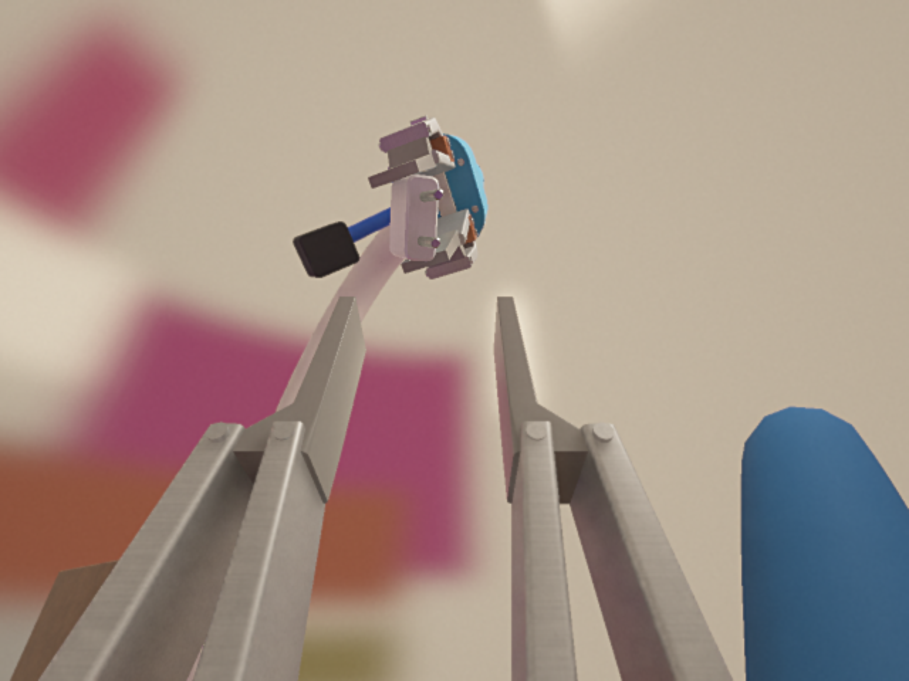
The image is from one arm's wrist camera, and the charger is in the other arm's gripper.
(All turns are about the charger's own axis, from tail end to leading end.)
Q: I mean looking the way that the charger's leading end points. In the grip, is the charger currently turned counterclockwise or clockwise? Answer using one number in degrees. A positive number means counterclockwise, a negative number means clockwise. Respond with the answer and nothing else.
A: +24
